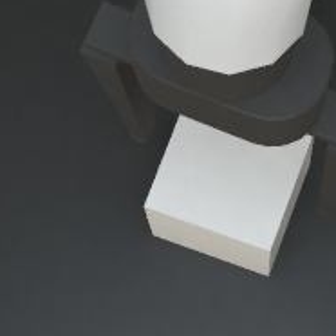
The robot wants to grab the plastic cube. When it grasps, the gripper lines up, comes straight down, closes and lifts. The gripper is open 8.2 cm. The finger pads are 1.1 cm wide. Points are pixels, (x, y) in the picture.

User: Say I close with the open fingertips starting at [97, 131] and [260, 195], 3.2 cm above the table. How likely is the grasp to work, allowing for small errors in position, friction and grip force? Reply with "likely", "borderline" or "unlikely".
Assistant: unlikely
